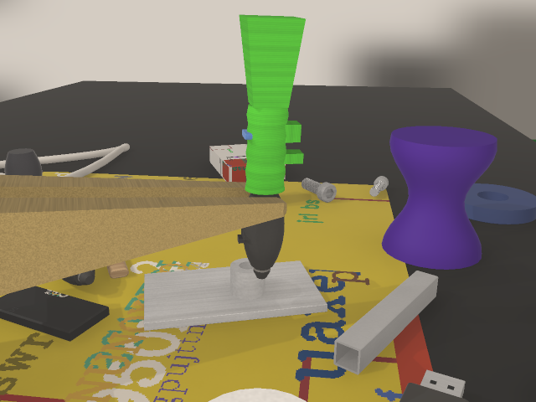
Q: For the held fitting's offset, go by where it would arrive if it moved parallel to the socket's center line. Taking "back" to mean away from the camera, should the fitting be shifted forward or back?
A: back
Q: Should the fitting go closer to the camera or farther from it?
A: Farther
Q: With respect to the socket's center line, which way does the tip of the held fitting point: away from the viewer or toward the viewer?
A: Away
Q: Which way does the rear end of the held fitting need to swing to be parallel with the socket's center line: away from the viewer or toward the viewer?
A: Away
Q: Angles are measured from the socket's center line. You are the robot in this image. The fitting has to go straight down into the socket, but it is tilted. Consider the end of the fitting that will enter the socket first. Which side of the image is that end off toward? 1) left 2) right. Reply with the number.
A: 1
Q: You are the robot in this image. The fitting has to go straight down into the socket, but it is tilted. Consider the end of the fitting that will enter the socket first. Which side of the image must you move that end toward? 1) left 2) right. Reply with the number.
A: 2
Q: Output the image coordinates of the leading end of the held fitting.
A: [261, 276]
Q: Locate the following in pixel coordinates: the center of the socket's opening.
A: [247, 265]
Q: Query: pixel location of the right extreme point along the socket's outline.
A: [256, 265]
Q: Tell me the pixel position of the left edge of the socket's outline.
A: [239, 265]
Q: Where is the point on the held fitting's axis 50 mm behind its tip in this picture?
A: [266, 153]
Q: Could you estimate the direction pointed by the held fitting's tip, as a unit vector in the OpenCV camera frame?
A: [-0.04, 0.93, 0.36]
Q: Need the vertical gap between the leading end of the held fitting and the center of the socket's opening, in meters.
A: 0.0024 m
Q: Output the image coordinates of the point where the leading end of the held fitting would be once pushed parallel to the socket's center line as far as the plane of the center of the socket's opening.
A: [261, 282]
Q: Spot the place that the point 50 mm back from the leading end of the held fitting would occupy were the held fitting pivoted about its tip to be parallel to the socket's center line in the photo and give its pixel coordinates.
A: [261, 151]
